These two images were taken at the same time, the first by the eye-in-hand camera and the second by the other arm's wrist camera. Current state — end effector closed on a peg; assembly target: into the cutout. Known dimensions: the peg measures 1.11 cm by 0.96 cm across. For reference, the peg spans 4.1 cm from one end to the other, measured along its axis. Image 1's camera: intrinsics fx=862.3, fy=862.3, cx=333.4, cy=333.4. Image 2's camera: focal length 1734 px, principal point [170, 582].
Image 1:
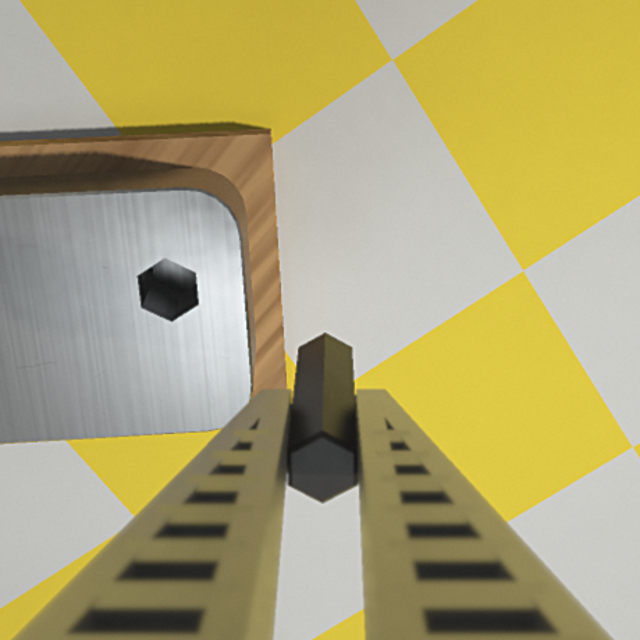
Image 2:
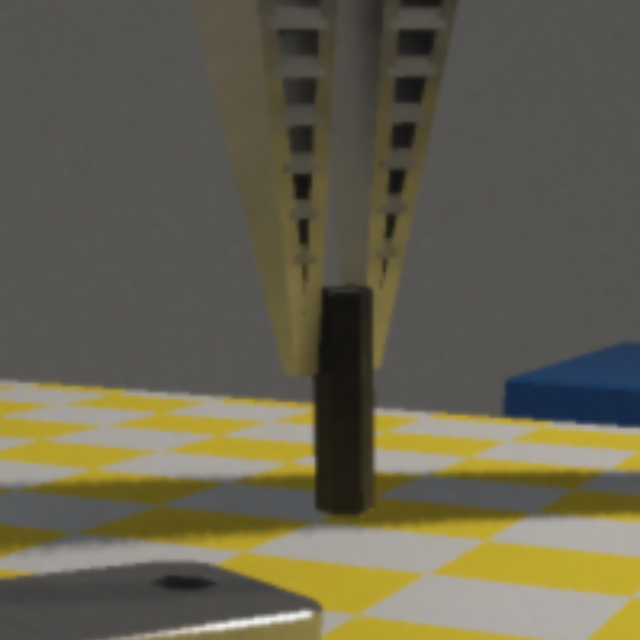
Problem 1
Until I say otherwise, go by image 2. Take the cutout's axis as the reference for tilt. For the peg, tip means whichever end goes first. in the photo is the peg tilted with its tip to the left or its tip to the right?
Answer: right
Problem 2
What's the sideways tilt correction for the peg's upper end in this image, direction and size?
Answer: Right, 3°
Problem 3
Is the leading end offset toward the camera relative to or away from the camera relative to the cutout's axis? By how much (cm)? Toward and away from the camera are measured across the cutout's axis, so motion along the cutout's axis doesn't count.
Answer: away, 0.75 cm
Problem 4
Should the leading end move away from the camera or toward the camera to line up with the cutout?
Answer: toward
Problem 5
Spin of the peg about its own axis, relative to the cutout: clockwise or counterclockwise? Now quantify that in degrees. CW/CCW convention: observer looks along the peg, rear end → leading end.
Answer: clockwise, 2°
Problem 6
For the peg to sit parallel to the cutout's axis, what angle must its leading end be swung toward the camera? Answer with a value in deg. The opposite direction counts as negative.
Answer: 1
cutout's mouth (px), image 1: [168, 290]
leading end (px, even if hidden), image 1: [325, 360]
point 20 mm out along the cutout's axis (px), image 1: [153, 325]
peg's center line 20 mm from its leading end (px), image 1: [324, 405]
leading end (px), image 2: [345, 511]
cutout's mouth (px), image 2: [183, 582]
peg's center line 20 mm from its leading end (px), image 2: [343, 404]
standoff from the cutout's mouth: 1.28 cm
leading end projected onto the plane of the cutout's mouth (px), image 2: [342, 579]
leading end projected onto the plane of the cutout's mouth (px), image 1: [322, 335]
